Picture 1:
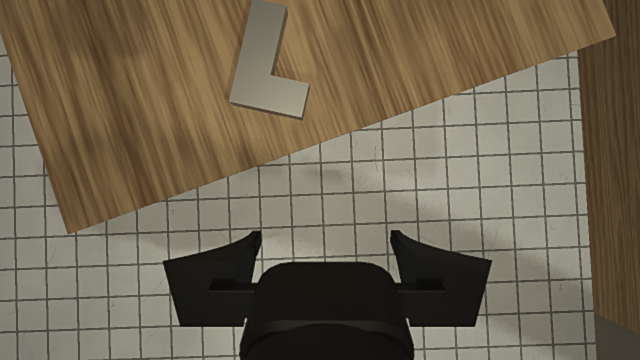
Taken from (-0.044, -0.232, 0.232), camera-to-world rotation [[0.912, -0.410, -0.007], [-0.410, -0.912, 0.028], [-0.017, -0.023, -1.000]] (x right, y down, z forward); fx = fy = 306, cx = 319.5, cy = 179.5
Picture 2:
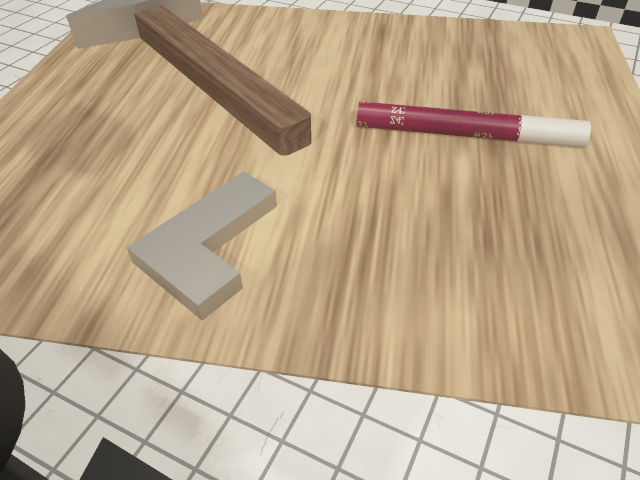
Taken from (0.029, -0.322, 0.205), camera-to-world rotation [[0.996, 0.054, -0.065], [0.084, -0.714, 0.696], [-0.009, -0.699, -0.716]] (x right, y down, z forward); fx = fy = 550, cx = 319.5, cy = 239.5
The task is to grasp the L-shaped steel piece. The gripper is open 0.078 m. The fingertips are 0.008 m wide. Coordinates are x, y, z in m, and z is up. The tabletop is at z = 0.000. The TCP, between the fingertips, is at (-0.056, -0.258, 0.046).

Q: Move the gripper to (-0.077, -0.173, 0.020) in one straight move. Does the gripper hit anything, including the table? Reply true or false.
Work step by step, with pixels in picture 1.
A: Path of the gripper's tip: (325, 235) to (246, 129)
Height above the table: 0.046 m to 0.020 m
Nothing is in the way.
Answer: false
